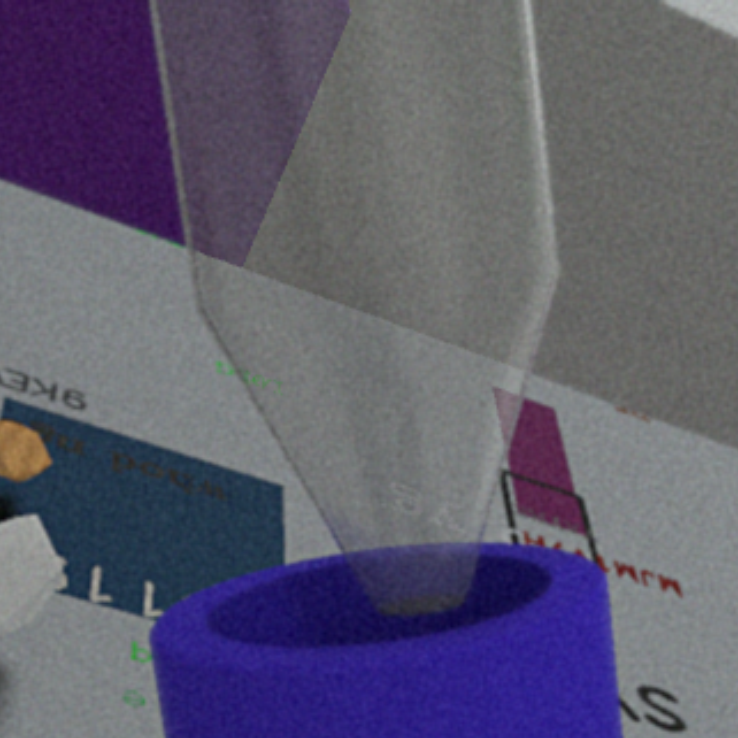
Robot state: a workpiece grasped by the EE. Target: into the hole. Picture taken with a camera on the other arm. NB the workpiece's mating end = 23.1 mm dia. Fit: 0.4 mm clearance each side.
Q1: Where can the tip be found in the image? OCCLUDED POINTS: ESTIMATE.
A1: [421, 604]
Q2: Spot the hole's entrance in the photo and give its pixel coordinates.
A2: [381, 596]
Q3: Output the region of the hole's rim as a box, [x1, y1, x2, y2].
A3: [207, 553, 552, 647]
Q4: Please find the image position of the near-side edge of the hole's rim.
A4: [385, 642]
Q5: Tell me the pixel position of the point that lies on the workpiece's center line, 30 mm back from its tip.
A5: [361, 141]
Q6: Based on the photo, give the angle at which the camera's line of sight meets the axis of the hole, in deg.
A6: 75.9°
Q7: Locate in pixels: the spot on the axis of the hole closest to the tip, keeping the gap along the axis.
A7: [380, 586]
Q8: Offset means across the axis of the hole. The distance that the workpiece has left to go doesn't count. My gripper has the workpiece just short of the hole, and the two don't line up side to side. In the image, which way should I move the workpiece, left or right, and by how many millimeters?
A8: Left, 3 mm
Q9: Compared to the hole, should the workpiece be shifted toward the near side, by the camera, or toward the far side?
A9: Toward the far side, 6 mm.
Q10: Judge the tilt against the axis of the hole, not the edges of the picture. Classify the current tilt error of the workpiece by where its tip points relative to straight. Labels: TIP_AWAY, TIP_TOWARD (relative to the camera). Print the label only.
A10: TIP_TOWARD
